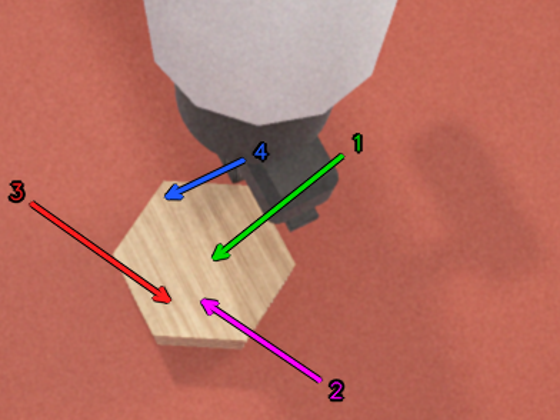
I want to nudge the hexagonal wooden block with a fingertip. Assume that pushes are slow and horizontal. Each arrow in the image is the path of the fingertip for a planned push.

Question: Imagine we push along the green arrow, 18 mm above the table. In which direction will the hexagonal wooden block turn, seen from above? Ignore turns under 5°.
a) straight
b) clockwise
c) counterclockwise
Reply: a
